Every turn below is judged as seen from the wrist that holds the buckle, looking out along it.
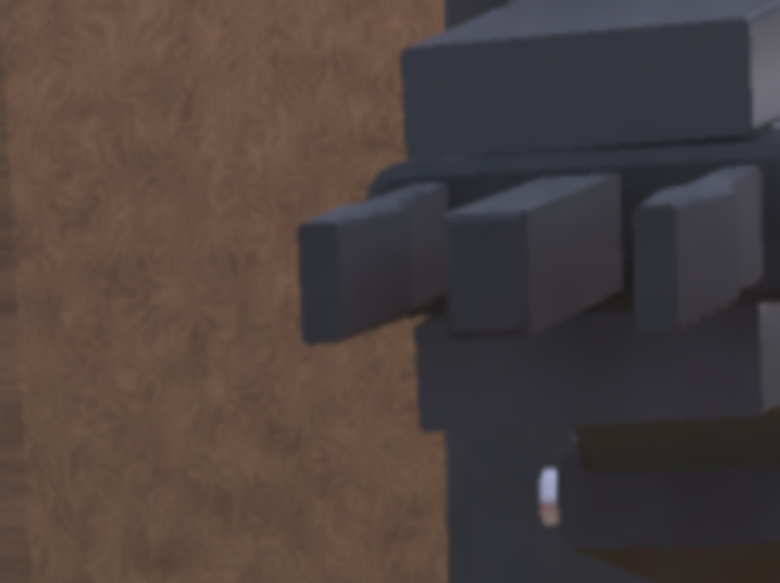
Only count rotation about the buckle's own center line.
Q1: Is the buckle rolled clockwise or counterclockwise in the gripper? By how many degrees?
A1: Counterclockwise, 1 degree

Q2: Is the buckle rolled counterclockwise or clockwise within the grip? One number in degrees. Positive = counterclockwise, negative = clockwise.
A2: +1
